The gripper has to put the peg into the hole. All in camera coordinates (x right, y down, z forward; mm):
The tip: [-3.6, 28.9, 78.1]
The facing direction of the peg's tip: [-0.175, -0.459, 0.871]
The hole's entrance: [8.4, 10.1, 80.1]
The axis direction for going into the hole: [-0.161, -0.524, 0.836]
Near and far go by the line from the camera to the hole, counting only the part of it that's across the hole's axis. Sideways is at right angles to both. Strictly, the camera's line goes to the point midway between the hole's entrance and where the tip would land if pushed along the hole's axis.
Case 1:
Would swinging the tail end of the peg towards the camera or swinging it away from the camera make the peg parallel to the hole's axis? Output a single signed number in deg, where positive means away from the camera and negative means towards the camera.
4
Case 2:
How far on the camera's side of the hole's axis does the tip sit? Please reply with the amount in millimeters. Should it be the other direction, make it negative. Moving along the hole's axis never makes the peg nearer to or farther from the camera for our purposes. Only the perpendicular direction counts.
-12.0
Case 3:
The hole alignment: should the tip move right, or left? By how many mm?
right, 16.4 mm
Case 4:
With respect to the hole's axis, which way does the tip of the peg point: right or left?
left
